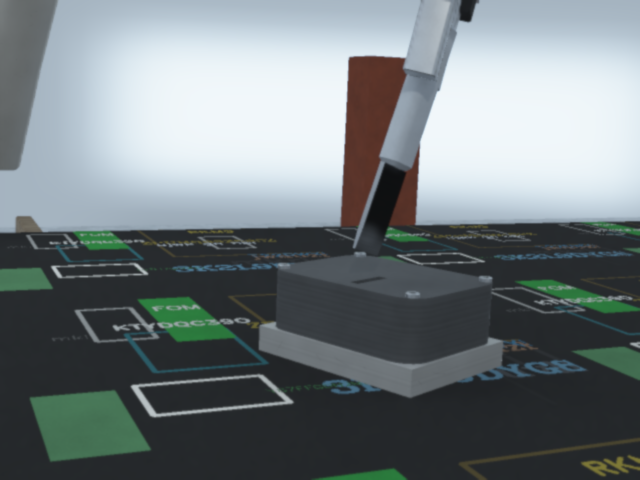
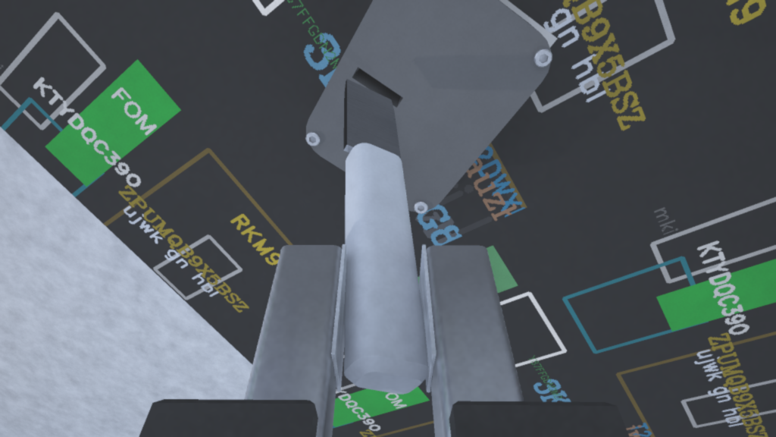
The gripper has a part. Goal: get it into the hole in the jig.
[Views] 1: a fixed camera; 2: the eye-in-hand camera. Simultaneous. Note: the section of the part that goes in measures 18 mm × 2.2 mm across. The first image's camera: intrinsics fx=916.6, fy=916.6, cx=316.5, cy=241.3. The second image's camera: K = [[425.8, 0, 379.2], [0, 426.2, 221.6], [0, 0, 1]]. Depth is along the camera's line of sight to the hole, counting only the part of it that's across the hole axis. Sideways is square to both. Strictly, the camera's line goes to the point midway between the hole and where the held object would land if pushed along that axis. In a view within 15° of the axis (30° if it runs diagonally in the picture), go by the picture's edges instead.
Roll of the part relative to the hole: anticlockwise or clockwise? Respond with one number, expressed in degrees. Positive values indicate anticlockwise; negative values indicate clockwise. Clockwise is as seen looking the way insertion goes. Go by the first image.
3
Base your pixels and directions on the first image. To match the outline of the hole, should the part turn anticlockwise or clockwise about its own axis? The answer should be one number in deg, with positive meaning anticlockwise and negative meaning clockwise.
-3
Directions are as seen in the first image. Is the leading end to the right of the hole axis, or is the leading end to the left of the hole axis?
Left
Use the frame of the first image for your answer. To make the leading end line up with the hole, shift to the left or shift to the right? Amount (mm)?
2.2 mm right
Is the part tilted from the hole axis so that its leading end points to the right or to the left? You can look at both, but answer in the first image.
Left
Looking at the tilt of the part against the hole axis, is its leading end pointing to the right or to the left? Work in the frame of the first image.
Left
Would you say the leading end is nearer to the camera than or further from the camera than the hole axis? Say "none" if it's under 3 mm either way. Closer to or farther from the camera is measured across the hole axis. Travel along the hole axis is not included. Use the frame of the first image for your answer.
none
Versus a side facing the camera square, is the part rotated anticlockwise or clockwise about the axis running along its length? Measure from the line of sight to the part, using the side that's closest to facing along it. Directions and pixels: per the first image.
Clockwise
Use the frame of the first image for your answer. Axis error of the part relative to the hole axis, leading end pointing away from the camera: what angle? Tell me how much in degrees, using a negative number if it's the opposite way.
-9
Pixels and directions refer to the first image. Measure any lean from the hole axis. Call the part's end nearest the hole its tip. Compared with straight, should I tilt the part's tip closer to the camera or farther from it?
Farther from the camera.
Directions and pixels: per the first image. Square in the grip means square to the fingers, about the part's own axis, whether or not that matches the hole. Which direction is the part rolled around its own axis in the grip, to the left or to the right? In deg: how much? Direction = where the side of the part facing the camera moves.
29 deg left
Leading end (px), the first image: (365, 251)
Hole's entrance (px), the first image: (368, 280)
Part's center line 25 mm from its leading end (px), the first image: (383, 197)
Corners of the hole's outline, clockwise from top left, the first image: (349, 282), (379, 276), (387, 278), (357, 283)
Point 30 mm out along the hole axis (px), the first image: (372, 212)
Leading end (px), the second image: (368, 90)
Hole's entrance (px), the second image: (377, 87)
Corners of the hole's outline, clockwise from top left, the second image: (357, 66), (403, 97), (396, 107), (351, 77)
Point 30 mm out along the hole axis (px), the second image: (363, 111)
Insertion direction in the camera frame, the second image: [0.14, -0.52, 0.84]
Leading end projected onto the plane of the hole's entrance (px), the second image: (374, 82)
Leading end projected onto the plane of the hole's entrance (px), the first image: (363, 280)
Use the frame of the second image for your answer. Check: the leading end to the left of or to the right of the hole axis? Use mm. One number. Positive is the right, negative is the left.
-2.1
